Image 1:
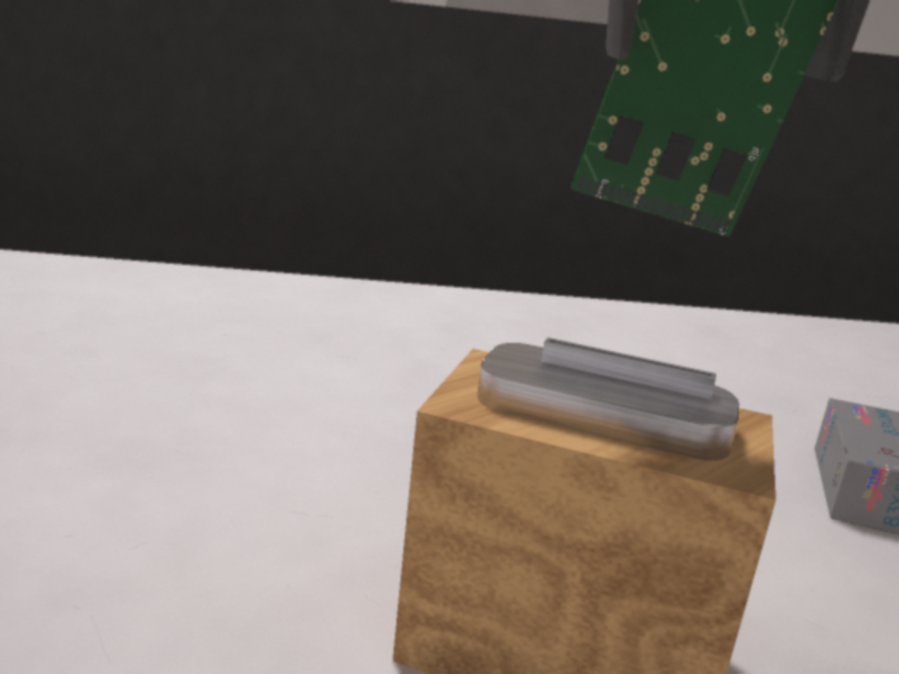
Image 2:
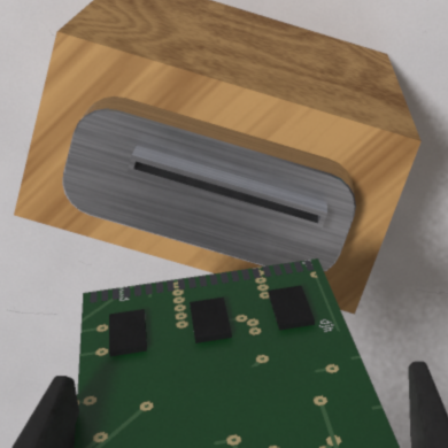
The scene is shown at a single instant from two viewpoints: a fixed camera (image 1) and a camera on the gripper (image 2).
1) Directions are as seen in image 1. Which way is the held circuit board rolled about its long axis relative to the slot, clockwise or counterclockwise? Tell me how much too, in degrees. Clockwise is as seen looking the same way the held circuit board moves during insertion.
counterclockwise, 21 deg

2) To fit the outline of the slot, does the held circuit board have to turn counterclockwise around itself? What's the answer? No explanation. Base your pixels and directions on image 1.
no

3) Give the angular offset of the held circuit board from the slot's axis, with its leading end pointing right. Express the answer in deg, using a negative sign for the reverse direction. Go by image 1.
-12

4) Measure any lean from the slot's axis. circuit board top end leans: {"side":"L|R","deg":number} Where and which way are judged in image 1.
{"side":"R","deg":12}
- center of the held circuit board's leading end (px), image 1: [650, 212]
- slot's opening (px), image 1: [628, 357]
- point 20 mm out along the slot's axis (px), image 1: [642, 288]
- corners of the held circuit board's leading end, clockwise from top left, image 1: [571, 188], [726, 234], [728, 236], [572, 189]
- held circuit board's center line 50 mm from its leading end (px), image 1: [733, 15]
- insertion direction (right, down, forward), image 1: [-0.10, 0.92, 0.37]
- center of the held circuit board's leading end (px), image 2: [202, 278]
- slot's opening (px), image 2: [227, 192]
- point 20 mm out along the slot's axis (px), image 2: [220, 230]
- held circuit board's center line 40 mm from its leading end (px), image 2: [229, 422]
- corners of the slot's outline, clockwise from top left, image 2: [135, 161], [321, 215], [318, 223], [133, 169]
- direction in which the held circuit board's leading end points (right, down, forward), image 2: [-0.15, -0.34, 0.93]
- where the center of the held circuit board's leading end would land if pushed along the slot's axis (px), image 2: [220, 191]
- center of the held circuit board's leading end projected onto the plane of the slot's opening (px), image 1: [623, 356]

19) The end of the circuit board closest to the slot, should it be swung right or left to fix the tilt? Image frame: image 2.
It should be swung right.

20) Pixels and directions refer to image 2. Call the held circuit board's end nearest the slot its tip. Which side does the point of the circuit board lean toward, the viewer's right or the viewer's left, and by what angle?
The viewer's left, 12°
